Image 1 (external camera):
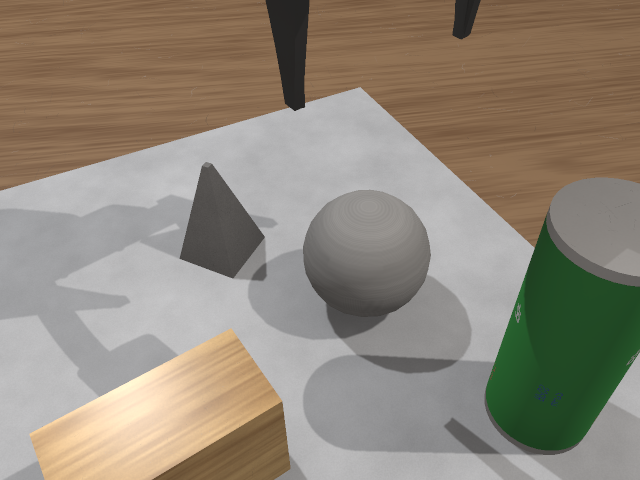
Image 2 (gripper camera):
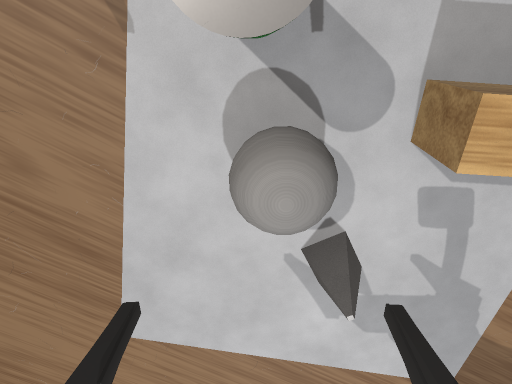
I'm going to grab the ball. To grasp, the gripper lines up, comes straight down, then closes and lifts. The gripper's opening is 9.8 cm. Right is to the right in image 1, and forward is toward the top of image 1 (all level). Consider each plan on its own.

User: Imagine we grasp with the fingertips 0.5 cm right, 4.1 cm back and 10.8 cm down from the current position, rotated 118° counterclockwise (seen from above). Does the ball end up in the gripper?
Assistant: No

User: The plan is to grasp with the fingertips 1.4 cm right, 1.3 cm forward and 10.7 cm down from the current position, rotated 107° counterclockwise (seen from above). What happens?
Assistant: A finger catches its edge, and pushes it aside.

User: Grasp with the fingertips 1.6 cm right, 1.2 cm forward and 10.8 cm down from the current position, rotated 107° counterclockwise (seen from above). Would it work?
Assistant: No

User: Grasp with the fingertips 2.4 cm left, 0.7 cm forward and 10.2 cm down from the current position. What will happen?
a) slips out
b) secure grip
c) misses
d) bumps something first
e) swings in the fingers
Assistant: a

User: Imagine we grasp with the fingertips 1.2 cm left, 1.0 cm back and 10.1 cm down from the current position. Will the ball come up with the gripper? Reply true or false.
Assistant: true
